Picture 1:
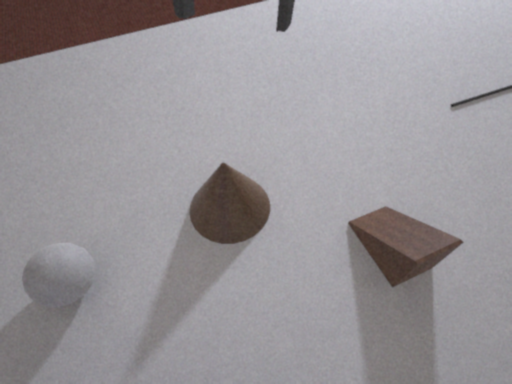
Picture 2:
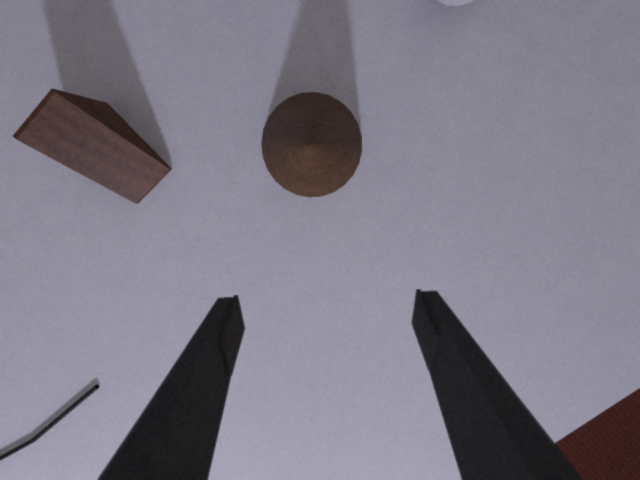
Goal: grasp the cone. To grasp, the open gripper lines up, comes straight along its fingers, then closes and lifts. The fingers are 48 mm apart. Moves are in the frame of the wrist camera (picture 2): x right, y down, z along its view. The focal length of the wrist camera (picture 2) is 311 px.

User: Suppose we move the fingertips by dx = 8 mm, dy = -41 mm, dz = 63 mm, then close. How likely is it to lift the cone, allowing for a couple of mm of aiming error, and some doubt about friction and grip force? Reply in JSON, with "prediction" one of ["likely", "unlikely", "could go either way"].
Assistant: {"prediction": "unlikely"}

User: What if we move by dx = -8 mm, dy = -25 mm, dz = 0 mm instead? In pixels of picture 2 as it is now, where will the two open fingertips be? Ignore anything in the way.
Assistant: [212, 222] and [383, 215]

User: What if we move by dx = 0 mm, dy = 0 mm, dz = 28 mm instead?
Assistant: [260, 294] and [390, 290]

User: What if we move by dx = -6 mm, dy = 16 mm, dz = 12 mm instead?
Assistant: [233, 352] and [382, 347]
